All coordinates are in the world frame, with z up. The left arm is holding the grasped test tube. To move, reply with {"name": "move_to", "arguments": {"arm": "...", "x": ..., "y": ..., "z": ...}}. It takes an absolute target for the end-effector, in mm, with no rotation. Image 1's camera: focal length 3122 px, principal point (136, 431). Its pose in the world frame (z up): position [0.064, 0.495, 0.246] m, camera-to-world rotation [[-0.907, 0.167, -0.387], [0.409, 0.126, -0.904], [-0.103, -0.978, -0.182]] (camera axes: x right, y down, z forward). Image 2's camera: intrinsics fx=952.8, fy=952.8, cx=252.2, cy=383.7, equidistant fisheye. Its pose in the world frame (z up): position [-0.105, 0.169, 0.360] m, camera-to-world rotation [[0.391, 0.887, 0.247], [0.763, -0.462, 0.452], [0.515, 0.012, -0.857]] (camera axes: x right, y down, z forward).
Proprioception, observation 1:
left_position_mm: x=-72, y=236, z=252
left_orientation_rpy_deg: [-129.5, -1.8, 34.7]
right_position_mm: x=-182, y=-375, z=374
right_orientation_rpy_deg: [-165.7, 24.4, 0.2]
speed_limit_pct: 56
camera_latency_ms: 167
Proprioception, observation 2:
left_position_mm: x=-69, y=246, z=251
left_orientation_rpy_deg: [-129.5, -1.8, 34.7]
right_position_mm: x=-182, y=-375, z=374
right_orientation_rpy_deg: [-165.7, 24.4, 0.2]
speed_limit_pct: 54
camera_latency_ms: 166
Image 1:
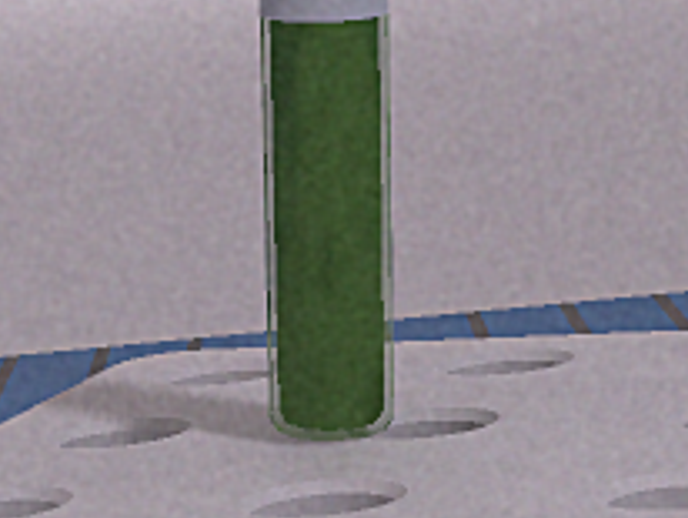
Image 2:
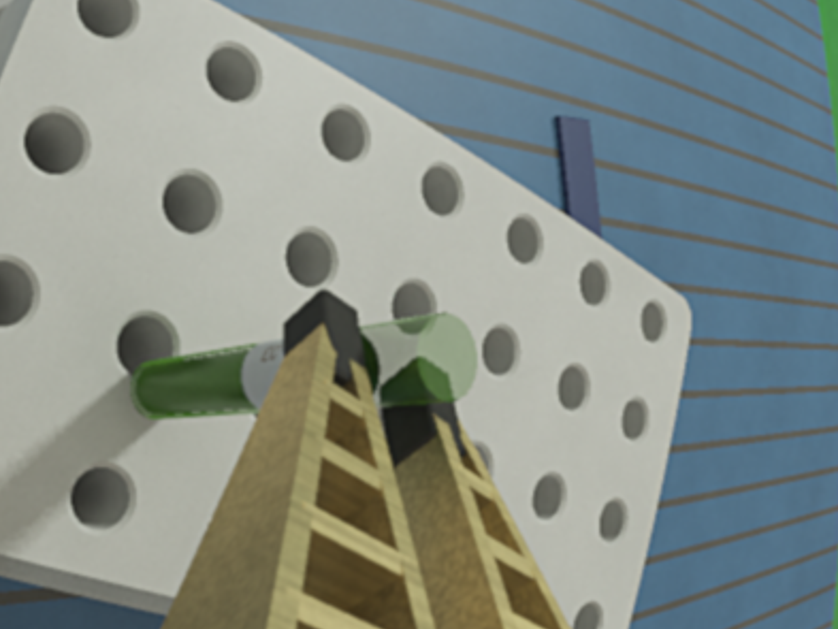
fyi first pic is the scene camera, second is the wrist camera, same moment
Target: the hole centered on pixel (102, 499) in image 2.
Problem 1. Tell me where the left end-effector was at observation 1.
x=-72, y=236, z=252
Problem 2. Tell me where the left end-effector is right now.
x=-69, y=246, z=251
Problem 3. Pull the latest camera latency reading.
166 ms
